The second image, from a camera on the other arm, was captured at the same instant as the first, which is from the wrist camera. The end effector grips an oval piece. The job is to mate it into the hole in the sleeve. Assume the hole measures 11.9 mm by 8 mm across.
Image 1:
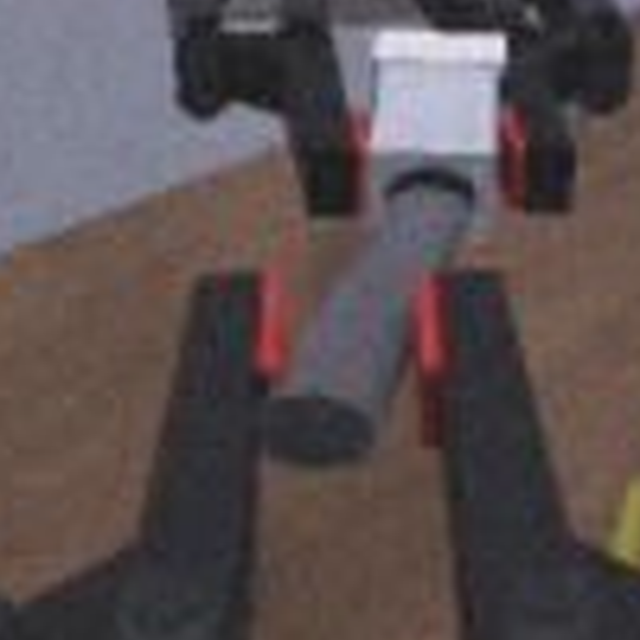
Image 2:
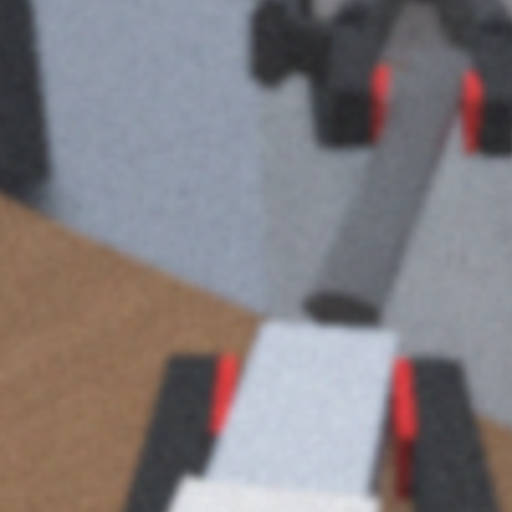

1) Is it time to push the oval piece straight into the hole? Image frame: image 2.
Not yet. Tilt the oval piece's tail end 4° left and 9° away from the camera, pivoting on its tip. Shift the oval piece 2.0 mm away from the camera. Then push it straight in.
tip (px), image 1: (429, 214)
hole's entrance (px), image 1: (431, 196)
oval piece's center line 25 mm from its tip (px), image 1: (397, 273)
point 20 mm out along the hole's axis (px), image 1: (425, 262)
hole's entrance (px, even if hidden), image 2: (329, 371)
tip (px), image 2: (341, 313)
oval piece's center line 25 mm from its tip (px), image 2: (384, 209)
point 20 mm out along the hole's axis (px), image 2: (350, 293)
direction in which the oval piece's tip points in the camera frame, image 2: [-0.26, 0.58, -0.77]
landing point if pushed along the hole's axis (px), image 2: (329, 356)
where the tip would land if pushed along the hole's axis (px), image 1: (431, 181)

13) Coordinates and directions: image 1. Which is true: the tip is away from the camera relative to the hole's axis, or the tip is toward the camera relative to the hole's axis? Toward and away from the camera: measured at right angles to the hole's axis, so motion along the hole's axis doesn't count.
toward
